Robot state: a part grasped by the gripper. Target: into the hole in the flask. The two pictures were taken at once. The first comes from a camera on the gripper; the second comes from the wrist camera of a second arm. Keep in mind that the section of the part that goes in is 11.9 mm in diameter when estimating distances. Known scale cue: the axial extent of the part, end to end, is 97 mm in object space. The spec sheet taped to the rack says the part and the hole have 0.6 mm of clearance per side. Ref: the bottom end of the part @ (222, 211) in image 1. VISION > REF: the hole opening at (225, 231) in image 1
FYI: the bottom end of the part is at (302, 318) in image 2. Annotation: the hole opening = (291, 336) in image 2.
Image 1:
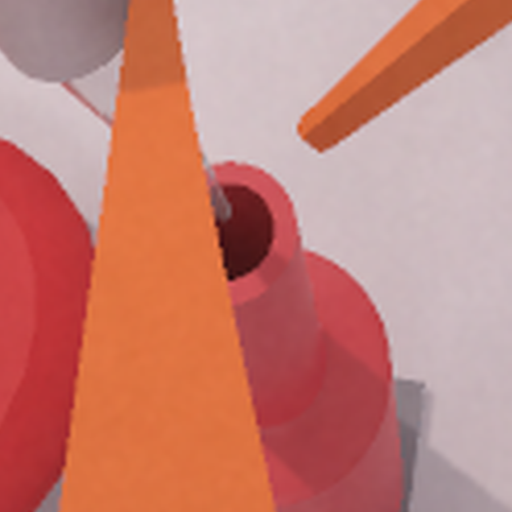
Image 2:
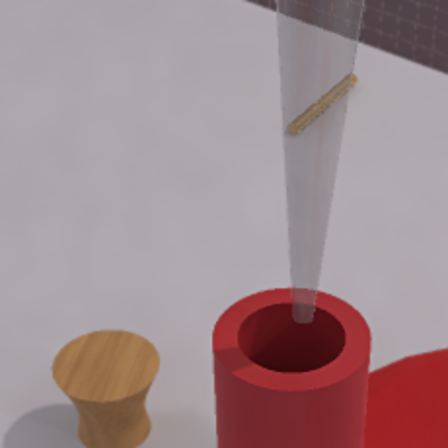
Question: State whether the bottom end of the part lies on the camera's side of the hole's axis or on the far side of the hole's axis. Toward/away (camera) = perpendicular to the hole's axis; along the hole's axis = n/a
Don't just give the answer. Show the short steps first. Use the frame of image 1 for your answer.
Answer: Image 1: leading end at (222, 211), hole at (225, 231)
Image 2: leading end at (302, 318), hole at (291, 336)
Let g be the gap along the axis, d the offset away from image 1's camera, and s the offset to the right in image 1
s ≈ 0.4 mm
In image 1 it looks 2.4 mm out along the axis: 0.38 g + 0.92 d = 2.4
In image 2 it looks 2.2 mm out along the axis: 0.76 g - 0.65 s = 2.2
Solving: g = 3.2 mm, d = 1.3 mm
=> far side
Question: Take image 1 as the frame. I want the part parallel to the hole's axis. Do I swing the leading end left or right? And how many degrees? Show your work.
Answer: Leading end at (222, 211)
50 mm back along its center line: (90, 37)
If it were straight, that would be at (161, 21)
The difference has a component of 72.6 px left
At about 9.72 px/mm, that's 72.6 / 9.72 = 7.5 mm
Its rear end leans asin(7.5 / 50) = 9° that way, so its leading end points right
=> left, 9 deg
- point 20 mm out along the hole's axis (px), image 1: (205, 168)
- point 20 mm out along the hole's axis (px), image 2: (293, 196)
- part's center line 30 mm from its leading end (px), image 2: (316, 70)
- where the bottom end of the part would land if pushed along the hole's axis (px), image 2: (302, 338)
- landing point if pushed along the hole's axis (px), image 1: (225, 221)
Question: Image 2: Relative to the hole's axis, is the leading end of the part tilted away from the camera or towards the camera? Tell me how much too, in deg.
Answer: towards, 9 deg
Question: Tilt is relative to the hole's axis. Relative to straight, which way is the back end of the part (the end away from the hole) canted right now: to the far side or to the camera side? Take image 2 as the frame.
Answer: Far side
